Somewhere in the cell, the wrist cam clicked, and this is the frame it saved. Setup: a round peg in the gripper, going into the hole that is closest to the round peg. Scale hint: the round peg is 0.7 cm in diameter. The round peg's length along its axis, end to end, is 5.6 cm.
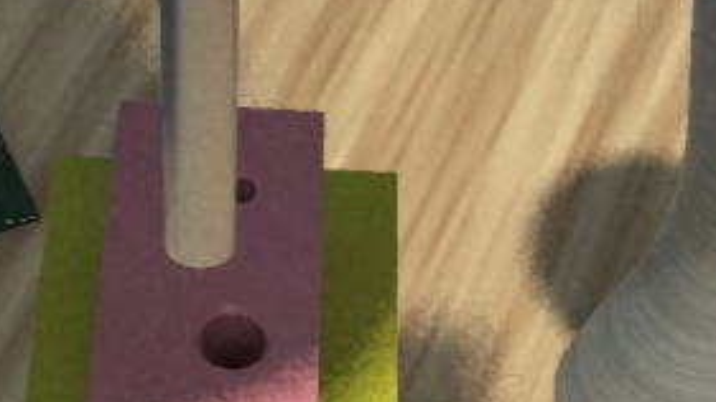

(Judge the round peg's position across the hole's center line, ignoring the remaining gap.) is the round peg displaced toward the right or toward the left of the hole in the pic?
toward the left
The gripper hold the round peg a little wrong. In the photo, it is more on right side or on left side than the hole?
Left side
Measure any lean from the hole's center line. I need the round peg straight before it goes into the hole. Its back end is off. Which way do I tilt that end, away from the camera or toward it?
Toward the camera.
